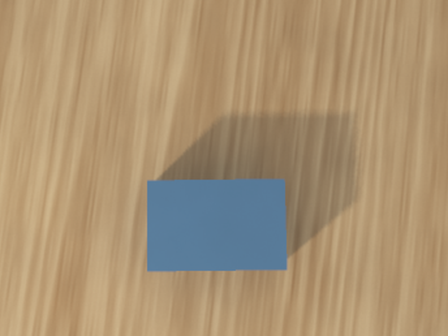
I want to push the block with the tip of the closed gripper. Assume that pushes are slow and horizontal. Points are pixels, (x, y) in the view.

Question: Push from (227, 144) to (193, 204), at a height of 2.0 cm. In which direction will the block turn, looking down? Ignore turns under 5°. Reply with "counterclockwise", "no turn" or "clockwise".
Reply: counterclockwise
